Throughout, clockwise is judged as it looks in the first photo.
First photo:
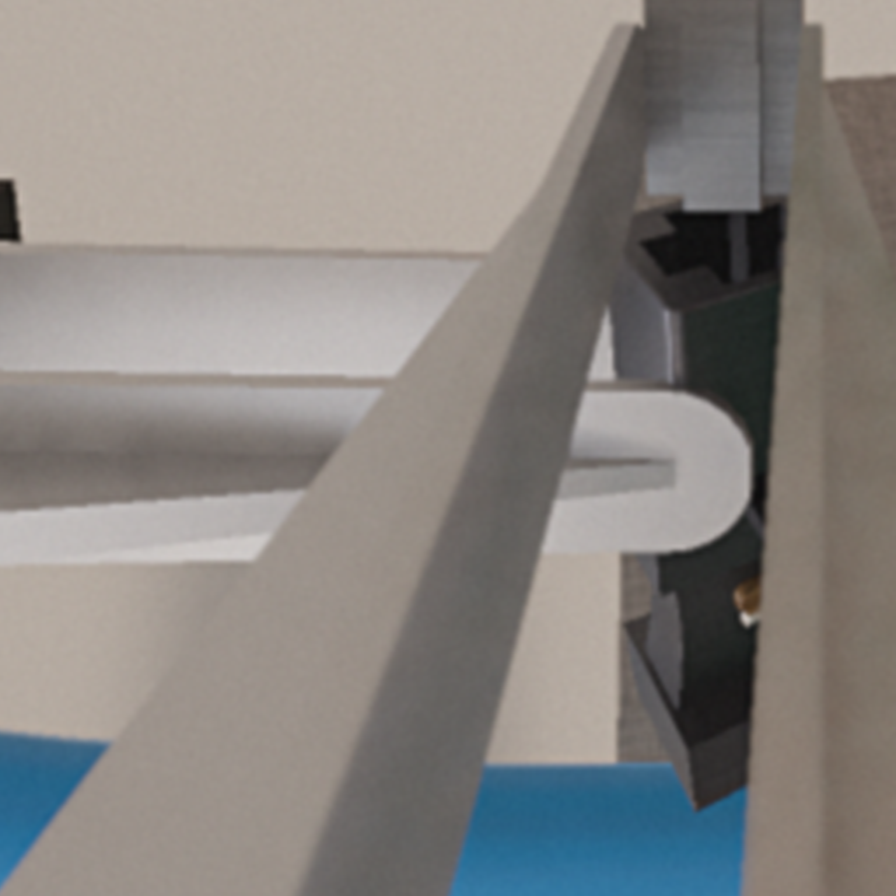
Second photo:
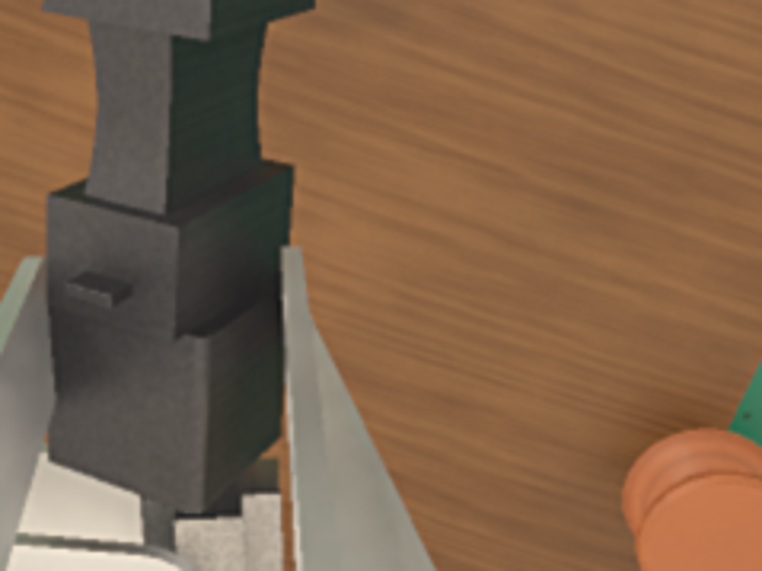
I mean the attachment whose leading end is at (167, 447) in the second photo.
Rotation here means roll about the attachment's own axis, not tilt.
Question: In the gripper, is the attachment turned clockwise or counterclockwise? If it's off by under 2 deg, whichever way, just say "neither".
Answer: Counterclockwise
